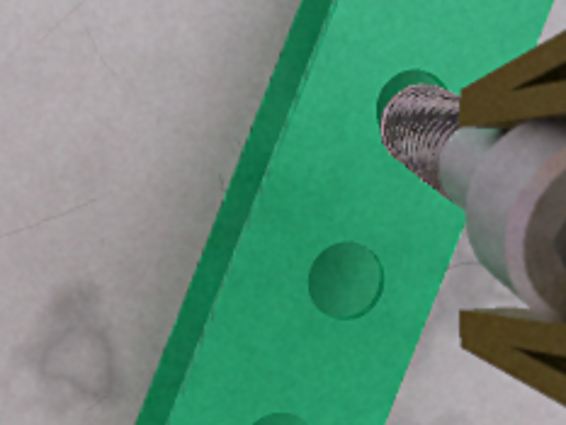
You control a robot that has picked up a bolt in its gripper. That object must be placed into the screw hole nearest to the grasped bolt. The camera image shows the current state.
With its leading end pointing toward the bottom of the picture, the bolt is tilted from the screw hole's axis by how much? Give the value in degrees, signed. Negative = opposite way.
-10
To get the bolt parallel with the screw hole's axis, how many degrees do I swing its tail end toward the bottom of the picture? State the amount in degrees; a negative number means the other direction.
-10
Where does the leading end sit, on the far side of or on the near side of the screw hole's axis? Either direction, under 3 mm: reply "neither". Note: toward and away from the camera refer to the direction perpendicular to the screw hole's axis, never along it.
Near side
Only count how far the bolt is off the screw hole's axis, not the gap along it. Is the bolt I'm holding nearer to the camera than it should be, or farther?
It's nearer than it should be.
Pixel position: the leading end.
[419, 124]
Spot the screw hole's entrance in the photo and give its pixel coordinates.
[414, 109]
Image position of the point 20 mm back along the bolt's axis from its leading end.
[485, 164]
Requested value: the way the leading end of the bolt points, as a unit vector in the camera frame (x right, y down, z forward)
[-0.19, -0.28, 0.94]
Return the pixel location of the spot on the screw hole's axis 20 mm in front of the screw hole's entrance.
[469, 109]
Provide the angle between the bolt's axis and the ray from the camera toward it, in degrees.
22
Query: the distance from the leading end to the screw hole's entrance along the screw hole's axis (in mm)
25.6
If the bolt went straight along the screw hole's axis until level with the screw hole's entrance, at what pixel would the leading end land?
[357, 121]
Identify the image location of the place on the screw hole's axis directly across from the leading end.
[488, 109]
